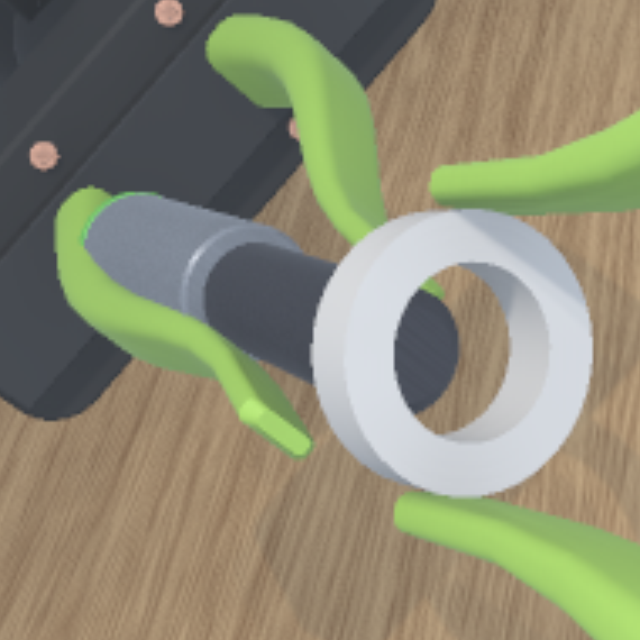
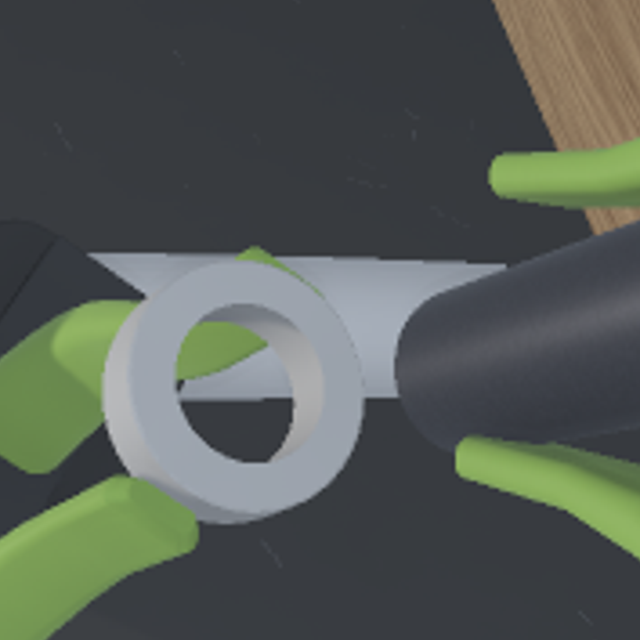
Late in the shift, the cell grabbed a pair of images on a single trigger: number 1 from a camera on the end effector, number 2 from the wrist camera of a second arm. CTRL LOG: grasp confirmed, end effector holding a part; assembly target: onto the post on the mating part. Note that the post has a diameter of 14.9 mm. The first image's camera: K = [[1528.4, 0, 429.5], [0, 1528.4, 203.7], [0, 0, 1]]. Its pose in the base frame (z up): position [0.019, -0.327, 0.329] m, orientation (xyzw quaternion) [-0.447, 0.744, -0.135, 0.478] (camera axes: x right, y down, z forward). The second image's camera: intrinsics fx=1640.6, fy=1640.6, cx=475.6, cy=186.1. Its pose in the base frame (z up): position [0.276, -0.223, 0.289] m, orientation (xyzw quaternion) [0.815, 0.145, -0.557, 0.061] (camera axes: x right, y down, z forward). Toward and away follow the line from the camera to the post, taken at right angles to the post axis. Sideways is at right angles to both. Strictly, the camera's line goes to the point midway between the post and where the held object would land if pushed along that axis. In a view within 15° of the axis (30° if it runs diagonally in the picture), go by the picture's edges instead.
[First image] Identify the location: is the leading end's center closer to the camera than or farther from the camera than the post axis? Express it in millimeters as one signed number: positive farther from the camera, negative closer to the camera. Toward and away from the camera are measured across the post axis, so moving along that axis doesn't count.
-10.4
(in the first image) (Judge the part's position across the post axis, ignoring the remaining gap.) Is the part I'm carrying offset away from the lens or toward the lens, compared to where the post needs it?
It's offset toward the lens.
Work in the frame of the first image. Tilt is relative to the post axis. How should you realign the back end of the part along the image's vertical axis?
Tilt it down
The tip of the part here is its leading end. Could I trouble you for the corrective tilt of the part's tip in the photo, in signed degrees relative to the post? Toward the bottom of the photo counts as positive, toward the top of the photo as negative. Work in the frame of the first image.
-7°
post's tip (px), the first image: [408, 355]
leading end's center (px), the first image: [436, 348]
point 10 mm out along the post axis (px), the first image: [452, 372]
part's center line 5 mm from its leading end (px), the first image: [463, 351]
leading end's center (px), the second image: [251, 382]
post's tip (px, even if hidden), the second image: [458, 374]
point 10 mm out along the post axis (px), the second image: [408, 388]
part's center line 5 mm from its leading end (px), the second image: [230, 393]
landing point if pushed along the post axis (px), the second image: [352, 348]
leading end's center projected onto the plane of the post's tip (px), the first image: [333, 310]
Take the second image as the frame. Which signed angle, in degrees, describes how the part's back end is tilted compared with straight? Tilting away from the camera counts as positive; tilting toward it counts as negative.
-5°
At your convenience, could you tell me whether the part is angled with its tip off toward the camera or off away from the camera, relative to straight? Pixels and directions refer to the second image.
Away
